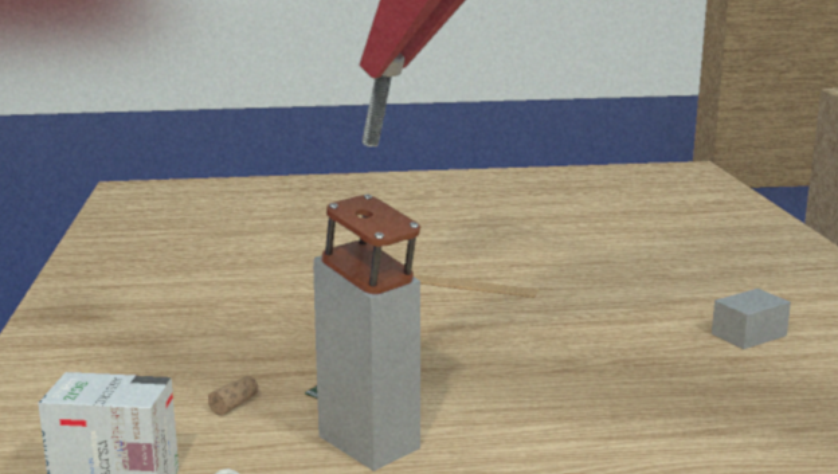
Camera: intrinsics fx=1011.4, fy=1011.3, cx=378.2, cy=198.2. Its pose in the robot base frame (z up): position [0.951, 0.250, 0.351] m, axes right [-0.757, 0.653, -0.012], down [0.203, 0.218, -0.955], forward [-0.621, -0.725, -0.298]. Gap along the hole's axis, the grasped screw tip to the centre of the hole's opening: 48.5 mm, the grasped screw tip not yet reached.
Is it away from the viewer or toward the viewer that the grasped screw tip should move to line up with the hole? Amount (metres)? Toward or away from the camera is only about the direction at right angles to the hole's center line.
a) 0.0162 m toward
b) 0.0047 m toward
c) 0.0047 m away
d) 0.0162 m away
c

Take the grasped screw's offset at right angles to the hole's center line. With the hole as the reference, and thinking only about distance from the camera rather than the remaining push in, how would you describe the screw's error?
Closer to the camera than the target

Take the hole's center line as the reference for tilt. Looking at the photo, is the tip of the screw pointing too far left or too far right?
It's pointing too far left.

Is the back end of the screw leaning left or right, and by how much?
Right, 4°

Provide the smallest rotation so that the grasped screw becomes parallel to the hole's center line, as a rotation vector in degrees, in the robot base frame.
[5, 1, 0]

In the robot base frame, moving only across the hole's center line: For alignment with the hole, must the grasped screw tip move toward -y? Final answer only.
Yes

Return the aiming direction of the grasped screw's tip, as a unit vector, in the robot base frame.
[0.02, -0.28, -0.96]

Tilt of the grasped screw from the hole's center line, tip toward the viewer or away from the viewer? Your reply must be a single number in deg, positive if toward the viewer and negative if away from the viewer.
-3
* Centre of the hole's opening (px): (363, 213)
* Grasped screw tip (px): (370, 143)
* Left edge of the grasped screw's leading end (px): (362, 141)
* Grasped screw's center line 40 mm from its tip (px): (382, 80)
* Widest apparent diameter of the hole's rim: 19 px
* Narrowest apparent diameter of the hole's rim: 8 px
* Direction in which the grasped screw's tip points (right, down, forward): [-0.18, 0.86, 0.48]
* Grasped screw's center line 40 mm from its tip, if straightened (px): (377, 78)
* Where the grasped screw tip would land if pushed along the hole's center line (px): (361, 216)
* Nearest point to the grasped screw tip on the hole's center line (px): (372, 140)
